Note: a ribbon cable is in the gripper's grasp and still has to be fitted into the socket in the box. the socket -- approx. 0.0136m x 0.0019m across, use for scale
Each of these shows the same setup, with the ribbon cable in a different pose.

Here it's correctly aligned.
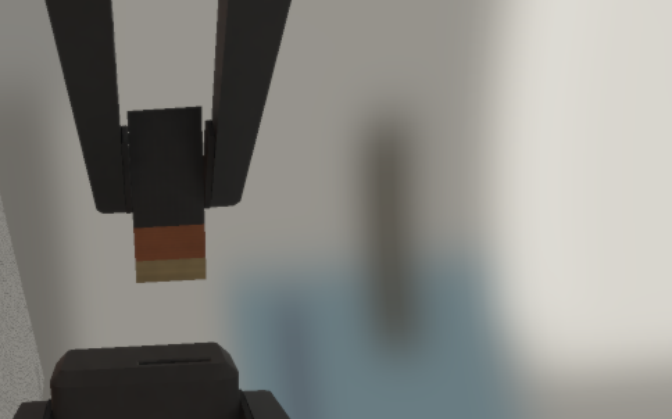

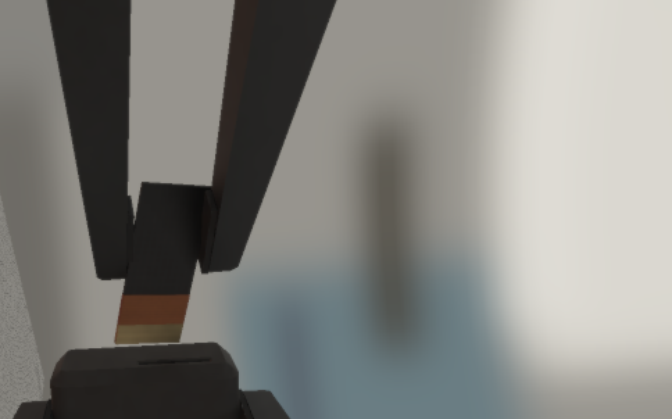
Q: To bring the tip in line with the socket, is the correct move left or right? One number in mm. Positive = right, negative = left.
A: 4.9
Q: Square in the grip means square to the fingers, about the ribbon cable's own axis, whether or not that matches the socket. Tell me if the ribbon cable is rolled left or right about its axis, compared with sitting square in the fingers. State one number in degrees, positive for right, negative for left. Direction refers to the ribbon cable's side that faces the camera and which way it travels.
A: 13
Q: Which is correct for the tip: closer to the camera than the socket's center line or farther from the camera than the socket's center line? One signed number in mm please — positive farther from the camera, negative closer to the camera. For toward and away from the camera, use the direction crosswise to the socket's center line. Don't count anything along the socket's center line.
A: -1.6
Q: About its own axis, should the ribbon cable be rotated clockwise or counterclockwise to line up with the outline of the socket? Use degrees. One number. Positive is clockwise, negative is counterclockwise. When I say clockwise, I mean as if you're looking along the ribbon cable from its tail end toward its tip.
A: 20
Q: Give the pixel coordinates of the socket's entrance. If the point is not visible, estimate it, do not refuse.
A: (174, 361)
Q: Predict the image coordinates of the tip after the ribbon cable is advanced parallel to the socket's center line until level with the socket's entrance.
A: (148, 364)

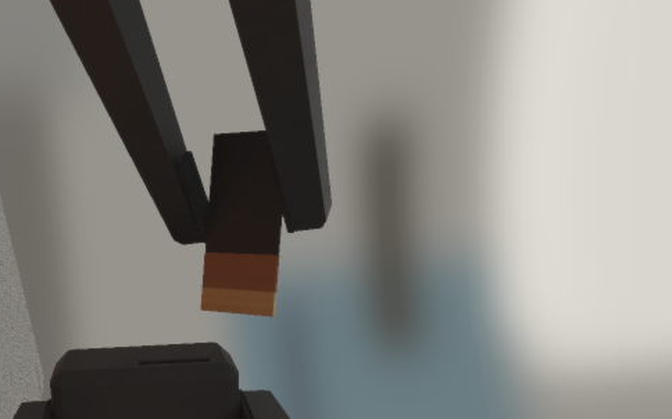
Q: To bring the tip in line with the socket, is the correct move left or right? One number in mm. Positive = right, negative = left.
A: -11.2
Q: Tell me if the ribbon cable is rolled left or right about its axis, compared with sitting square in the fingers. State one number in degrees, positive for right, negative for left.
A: 1
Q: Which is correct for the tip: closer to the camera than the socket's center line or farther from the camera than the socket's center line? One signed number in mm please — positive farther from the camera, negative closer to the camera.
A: -9.3
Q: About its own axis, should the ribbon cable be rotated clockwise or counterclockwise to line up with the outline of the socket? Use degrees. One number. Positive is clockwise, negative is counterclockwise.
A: -31
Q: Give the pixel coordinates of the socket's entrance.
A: (174, 361)
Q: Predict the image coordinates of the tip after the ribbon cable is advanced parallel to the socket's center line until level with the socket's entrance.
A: (237, 377)

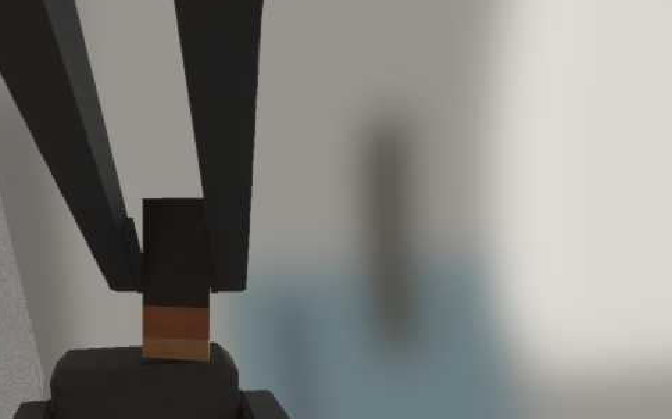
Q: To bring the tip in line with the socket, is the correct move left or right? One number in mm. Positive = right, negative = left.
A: -0.2
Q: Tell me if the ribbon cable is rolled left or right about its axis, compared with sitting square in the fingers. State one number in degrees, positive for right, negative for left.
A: -3
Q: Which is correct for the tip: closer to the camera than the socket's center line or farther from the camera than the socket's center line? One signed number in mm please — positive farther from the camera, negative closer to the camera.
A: 0.4
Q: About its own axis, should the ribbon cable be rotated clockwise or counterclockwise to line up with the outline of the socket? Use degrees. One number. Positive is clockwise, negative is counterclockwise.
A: -17
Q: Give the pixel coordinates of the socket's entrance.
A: (174, 361)
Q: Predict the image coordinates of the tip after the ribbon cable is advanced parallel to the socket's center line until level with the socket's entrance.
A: (175, 360)

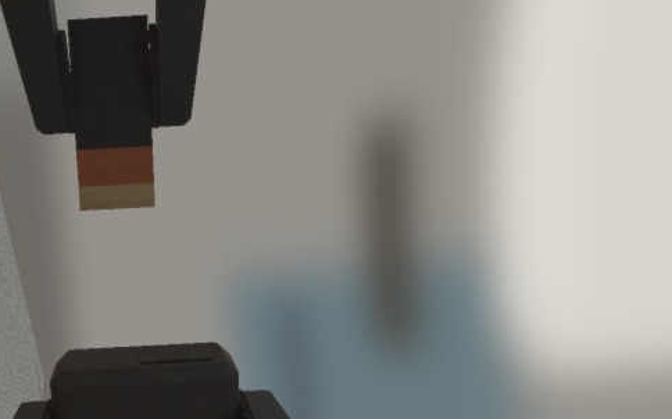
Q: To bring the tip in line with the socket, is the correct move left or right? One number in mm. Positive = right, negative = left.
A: 8.8
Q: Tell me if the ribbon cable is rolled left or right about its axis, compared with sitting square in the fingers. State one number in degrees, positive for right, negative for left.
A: 0
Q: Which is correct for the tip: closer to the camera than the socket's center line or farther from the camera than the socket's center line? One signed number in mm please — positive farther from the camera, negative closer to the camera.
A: -4.9
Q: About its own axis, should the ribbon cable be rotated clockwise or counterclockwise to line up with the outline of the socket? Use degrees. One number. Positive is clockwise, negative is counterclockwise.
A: 0
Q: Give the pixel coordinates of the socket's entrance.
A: (174, 361)
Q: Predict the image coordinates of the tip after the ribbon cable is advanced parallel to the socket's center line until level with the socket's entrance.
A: (127, 371)
